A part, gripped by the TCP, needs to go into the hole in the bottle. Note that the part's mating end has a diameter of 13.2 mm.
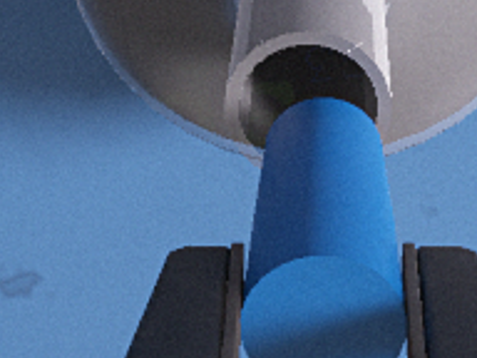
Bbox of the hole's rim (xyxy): [238, 44, 377, 171]
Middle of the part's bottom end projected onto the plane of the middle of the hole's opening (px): (323, 143)
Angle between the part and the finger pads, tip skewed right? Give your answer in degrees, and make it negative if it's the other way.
0.0
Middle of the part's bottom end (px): (323, 149)
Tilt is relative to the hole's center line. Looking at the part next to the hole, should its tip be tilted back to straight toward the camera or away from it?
Its tip should be tilted back away from the camera.
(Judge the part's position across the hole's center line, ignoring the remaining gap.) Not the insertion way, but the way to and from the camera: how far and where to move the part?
3.9 mm closer to the camera
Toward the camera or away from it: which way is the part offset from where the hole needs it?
Away
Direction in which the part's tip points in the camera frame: [0.00, -0.31, 0.95]
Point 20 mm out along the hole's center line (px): (304, 212)
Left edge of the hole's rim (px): (238, 107)
